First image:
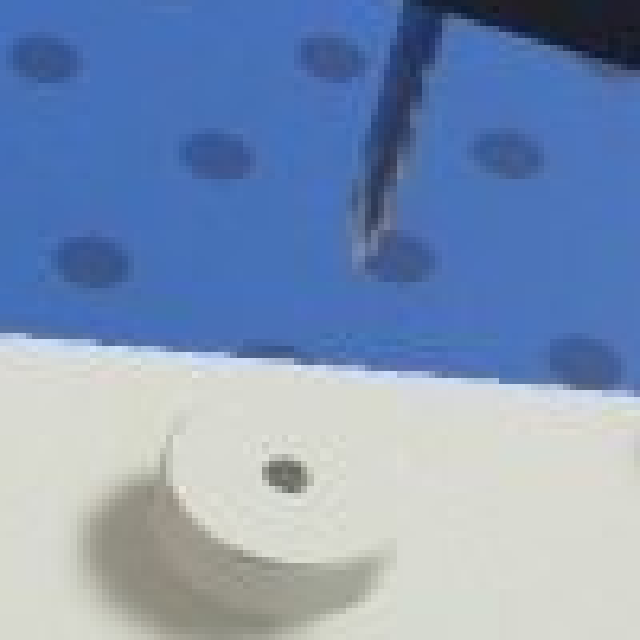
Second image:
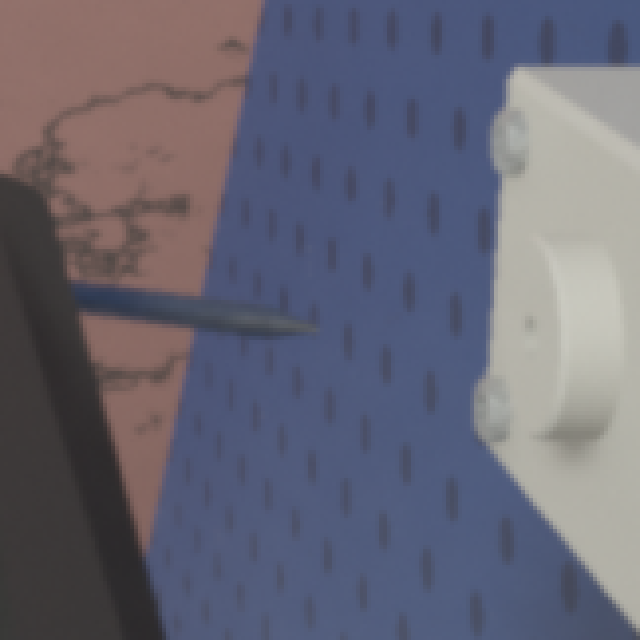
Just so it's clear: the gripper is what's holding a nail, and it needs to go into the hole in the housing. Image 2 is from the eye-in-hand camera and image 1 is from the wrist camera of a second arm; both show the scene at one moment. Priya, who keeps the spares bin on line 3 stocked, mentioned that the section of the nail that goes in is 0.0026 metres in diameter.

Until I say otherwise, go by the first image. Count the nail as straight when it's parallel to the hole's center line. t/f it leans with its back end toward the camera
false
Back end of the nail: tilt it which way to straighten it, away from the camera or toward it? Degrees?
Toward the camera, 9°
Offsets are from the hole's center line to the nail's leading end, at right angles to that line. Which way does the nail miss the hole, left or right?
right
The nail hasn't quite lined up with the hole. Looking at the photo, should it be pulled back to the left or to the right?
It should be pulled back to the left.
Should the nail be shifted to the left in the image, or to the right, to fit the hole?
It should be shifted to the left.
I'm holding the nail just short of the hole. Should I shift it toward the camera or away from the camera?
I should shift it toward the camera.
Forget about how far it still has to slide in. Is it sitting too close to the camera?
No
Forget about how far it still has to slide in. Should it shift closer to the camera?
Yes
